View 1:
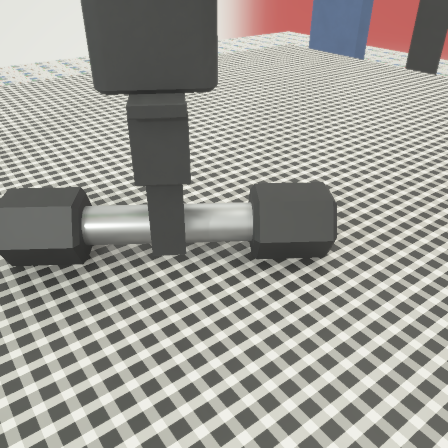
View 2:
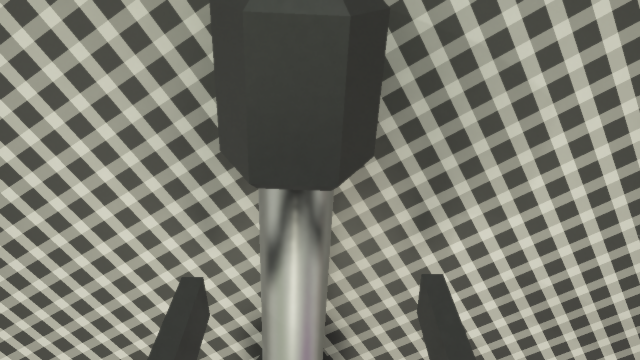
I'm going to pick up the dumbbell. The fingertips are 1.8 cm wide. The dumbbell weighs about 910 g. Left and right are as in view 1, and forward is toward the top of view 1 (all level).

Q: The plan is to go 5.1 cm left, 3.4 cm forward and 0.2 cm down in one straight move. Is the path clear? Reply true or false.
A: false
